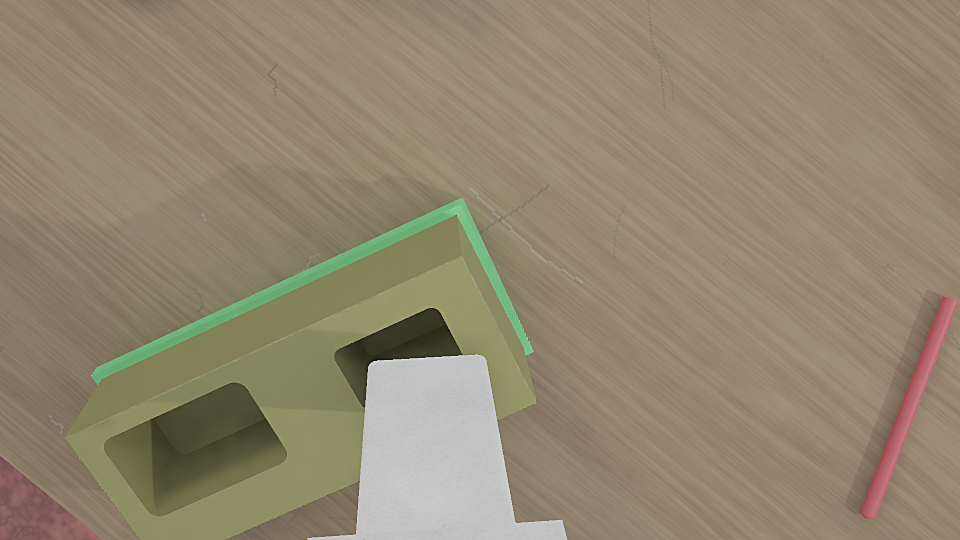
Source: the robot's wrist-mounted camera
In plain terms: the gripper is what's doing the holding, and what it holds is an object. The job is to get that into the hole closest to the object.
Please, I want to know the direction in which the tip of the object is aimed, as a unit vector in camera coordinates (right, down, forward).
[-0.08, -0.35, 0.93]
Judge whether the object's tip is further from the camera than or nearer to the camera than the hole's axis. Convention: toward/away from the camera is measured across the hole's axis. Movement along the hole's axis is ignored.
further
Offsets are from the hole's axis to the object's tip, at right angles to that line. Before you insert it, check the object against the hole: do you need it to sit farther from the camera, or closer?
Closer
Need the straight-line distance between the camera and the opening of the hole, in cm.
25.4 cm
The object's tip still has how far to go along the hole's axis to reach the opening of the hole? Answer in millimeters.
6.5 mm
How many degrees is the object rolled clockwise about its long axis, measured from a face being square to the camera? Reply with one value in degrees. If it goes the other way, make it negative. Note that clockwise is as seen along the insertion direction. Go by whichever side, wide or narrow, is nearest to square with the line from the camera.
0
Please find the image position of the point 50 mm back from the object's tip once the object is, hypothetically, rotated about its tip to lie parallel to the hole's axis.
(432, 506)
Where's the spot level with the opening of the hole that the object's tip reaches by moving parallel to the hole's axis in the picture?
(428, 378)
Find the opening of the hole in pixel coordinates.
(400, 359)
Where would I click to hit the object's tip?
(428, 390)
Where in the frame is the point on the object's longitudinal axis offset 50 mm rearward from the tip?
(434, 505)
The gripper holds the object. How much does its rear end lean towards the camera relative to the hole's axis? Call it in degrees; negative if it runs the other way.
0
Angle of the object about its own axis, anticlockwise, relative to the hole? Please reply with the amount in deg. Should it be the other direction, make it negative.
-23
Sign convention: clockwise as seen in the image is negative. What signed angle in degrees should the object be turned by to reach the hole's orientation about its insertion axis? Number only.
23
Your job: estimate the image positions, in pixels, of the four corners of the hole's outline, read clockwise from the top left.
(330, 352), (436, 304), (468, 365), (365, 411)
